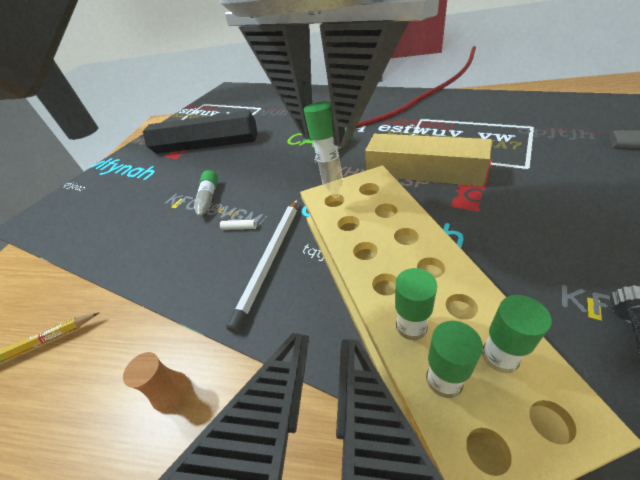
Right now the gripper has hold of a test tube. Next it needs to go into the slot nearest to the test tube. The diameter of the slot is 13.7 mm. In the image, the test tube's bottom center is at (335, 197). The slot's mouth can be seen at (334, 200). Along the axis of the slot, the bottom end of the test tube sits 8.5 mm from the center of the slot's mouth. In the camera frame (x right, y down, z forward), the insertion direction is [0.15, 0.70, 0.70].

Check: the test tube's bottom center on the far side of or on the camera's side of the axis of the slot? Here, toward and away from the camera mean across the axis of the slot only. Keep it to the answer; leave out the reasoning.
Camera's side
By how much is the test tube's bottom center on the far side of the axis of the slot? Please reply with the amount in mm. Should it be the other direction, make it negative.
-8
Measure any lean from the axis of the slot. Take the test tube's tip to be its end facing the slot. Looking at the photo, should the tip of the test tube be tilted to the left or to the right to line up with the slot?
To the left.
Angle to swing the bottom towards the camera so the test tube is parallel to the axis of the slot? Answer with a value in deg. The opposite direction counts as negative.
-6
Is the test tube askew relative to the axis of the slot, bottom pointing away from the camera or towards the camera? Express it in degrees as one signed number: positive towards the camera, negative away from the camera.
6
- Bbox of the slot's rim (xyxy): [324, 194, 344, 207]
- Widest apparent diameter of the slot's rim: 20 px
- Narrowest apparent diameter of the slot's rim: 13 px
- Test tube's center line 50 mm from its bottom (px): (320, 118)
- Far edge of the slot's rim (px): (333, 194)
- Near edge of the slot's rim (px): (335, 206)
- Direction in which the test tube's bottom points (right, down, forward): [0.20, 0.75, 0.63]
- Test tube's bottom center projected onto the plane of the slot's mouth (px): (337, 207)
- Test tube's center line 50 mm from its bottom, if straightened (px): (324, 120)
